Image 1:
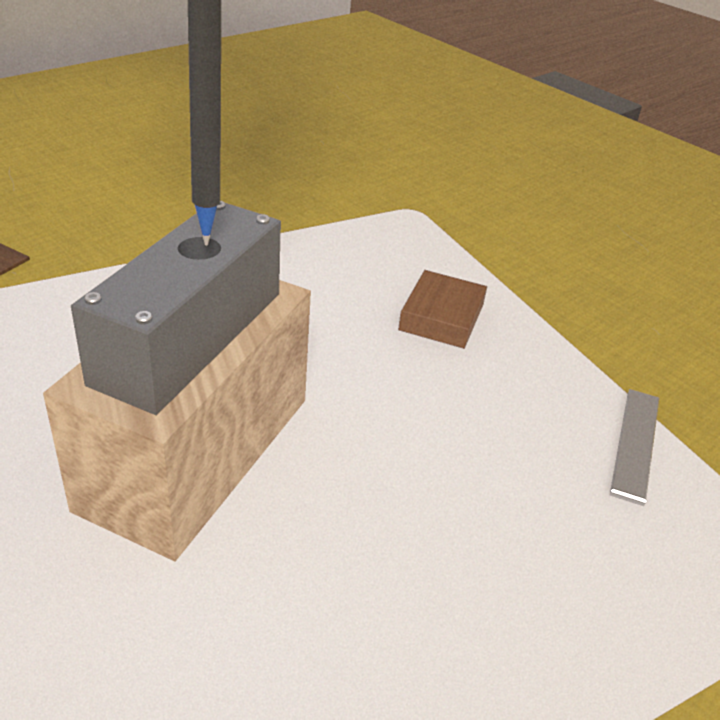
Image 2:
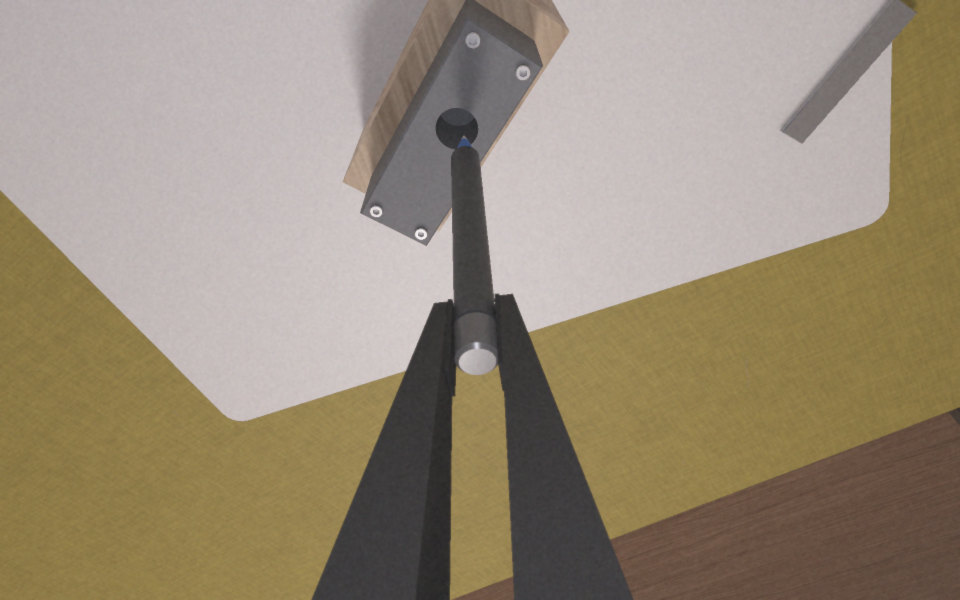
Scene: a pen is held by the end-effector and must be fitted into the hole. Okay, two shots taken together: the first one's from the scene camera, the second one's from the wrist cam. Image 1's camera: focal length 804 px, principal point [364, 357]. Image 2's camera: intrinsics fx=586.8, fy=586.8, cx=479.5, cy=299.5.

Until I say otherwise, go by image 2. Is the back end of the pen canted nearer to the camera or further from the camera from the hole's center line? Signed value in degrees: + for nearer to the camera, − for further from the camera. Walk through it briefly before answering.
If it were straight, the pen would be seen about 22° from end-on
It's seen about 24° from end-on
Its back end leans 24 - 22 = 2° further from the camera, so its leading end points nearer to the camera
Final answer: -2
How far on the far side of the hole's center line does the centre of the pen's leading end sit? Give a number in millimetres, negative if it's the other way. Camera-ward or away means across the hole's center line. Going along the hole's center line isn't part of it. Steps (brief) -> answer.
Image 2: leading end at [464, 136], hole at [456, 129]
Image 1: leading end at [206, 244], hole at [199, 248]
Let g be the gap along the axis, d the offset away from image 2's camera, and s the offset to the right in image 2
s ≈ 2.9 mm
In image 2 it looks 2.7 mm out along the axis: 0.36 g + 0.93 d - 0.02 s = 2.7
In image 1 it looks 1.3 mm out along the axis: 0.85 g - 0.52 d - 0.06 s = 1.3
Solving: g = 2.9 mm, d = 1.9 mm
Final answer: 1.9
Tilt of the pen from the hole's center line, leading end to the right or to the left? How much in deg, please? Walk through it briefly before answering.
Leading end at [464, 136]
50 mm back along its center line: [467, 201]
If it were straight, that would be at [462, 196]
The difference has a component of 5.5 px to the right
At about 3.12 px/mm, that's 5.5 / 3.12 = 1.8 mm
Its back end leans asin(1.8 / 50) = 2° that way, so its leading end points to the left
Final answer: Left, 2°
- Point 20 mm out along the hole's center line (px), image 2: [455, 149]
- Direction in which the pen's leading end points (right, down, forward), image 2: [-0.05, -0.63, 0.77]
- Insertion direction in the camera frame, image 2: [-0.01, -0.60, 0.80]
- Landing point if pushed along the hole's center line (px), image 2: [464, 134]
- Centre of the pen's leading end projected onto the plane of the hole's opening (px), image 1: [206, 250]
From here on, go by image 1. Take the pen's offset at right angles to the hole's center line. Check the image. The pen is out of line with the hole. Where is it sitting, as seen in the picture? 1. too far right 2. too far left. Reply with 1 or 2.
1
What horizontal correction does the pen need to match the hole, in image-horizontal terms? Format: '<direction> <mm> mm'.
left 2.6 mm
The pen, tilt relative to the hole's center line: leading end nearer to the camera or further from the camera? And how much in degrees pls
Further, 2°
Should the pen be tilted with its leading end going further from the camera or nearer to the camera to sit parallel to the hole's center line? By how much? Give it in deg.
Nearer, 2°
